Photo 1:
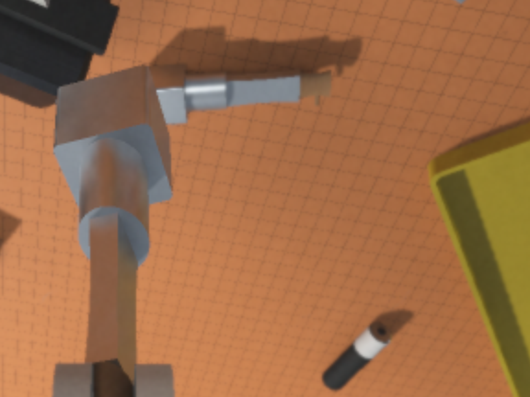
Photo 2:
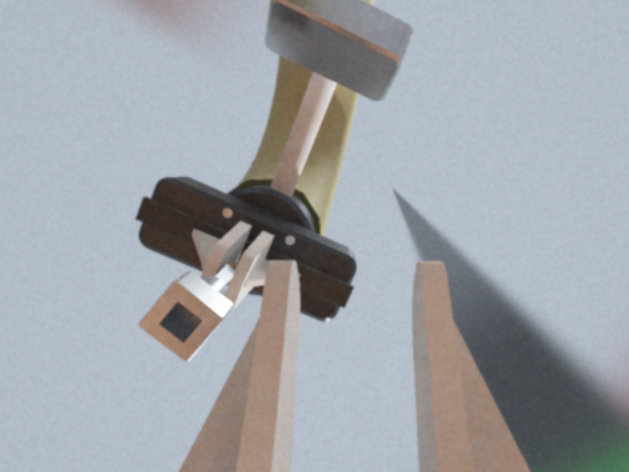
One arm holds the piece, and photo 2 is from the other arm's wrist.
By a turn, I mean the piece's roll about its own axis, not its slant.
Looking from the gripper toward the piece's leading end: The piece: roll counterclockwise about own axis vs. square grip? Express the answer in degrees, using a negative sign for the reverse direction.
17.2
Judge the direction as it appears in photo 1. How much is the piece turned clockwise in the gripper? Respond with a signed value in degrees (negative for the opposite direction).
-17.2
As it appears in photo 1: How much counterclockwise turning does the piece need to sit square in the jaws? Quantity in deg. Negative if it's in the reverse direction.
-17.2
